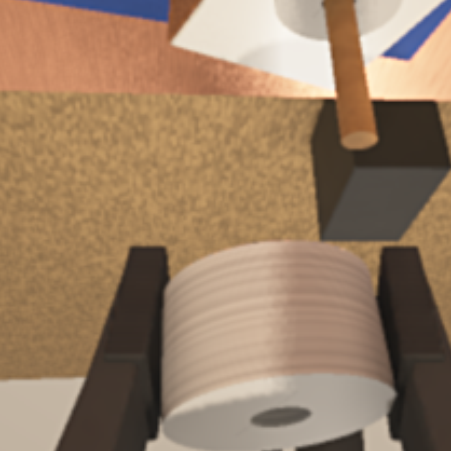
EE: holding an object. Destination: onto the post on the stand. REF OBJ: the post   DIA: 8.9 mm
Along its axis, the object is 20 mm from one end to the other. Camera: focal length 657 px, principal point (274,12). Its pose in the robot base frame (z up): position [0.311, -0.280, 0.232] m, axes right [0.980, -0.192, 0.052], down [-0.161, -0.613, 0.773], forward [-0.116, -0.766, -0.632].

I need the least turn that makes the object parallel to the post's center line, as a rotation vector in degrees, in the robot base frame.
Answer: [7, -5, 0]
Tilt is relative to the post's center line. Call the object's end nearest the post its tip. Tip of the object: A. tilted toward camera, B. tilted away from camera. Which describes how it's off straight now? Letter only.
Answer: B
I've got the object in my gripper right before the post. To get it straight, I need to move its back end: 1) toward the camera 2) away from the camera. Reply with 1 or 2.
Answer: 2
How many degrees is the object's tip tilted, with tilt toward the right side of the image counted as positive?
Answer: -4°
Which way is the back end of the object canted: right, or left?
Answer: It's canted right.
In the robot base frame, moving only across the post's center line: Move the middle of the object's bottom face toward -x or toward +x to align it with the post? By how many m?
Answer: +x, 0.0199 m
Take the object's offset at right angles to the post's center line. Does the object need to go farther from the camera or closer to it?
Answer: Farther from the camera, by 23.9 mm.
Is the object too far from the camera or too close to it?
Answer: Too close to the camera, by 23.9 mm.
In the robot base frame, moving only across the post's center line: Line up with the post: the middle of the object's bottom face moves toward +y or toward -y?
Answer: -y
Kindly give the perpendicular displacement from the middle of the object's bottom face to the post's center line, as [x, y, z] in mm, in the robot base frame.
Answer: [19.9, -26.0, 0.0]
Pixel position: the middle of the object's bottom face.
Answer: (267,291)
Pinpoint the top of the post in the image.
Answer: (359,140)
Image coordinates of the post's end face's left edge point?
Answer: (341,142)
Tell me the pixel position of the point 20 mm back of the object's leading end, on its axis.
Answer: (280,414)
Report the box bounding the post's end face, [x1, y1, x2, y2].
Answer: [341, 131, 377, 149]
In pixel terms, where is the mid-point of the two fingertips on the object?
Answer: (274,286)
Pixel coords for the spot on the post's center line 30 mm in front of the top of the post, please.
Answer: (377,262)
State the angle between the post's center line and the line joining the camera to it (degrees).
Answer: 62 degrees
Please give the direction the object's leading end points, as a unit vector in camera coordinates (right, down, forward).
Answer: [-0.11, -0.68, 0.72]
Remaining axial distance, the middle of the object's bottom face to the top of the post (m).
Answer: 0.0410 m
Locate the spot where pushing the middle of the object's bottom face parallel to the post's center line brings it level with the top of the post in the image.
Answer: (259,98)
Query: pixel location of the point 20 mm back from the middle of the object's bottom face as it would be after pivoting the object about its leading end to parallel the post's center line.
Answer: (273,418)
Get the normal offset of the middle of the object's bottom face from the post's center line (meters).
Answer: 0.0327 m
